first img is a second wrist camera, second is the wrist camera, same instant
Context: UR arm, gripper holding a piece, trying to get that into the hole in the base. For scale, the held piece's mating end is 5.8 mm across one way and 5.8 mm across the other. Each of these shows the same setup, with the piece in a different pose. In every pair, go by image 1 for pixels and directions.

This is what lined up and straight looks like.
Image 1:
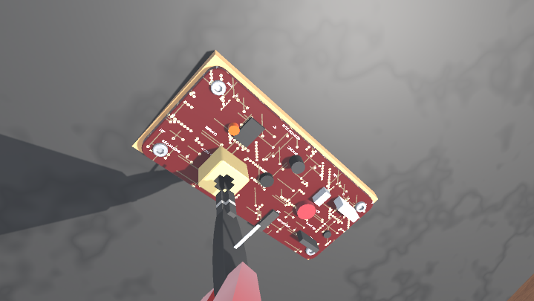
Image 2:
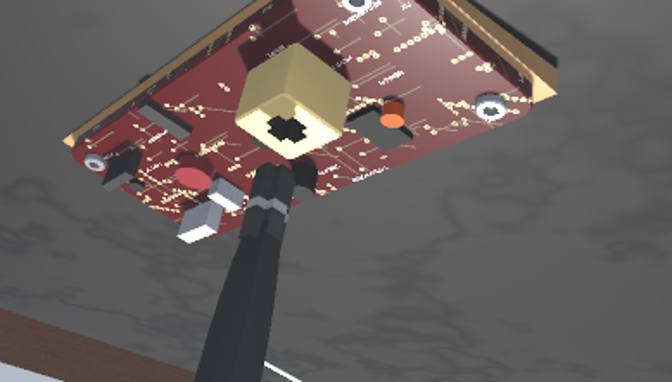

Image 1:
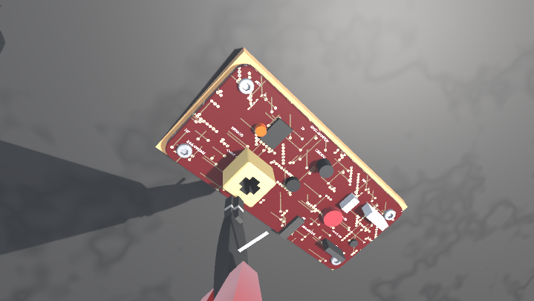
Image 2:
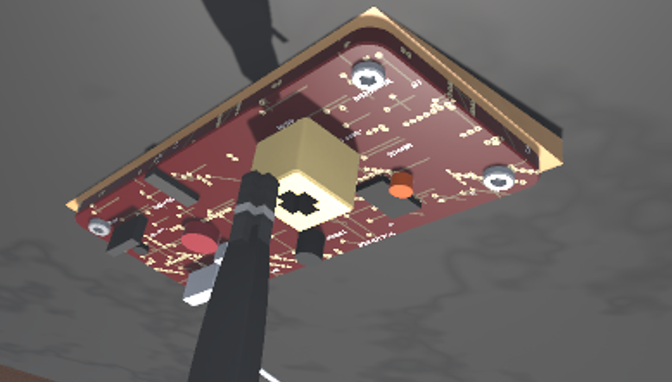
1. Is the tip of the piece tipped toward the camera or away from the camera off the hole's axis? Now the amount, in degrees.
Away, 2°
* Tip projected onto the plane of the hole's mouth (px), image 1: (234, 201)

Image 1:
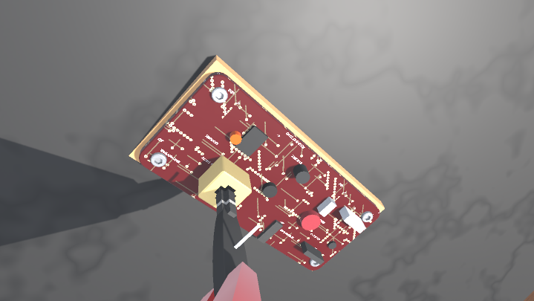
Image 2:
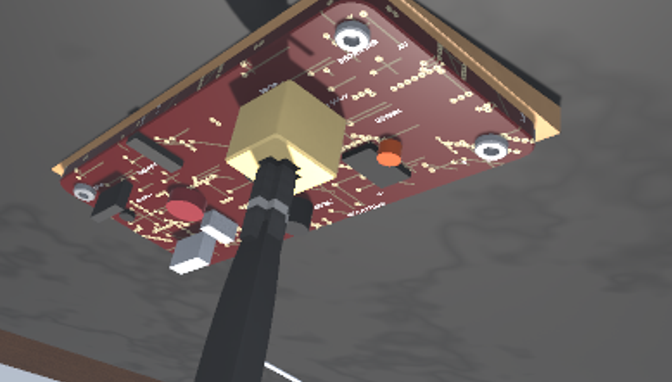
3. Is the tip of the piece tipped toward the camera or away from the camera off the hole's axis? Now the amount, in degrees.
0°
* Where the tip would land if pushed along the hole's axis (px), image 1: (225, 194)

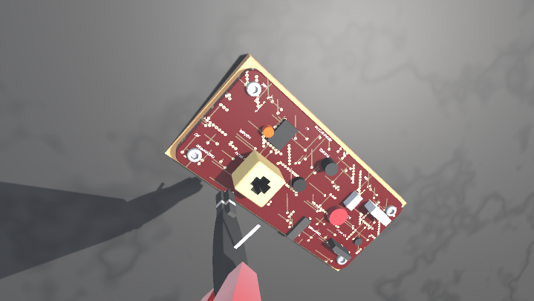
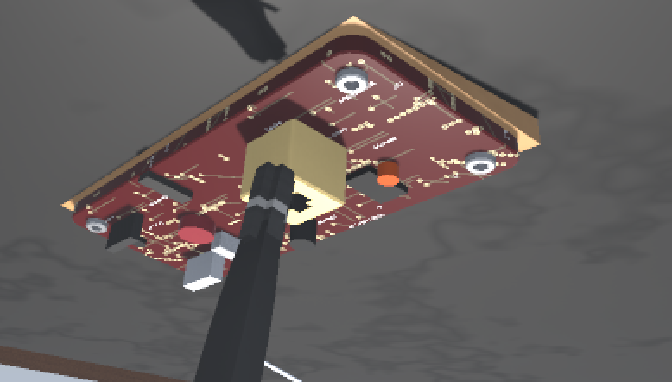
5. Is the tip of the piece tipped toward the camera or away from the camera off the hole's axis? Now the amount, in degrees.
Toward, 5°
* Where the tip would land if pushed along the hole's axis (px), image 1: (224, 193)
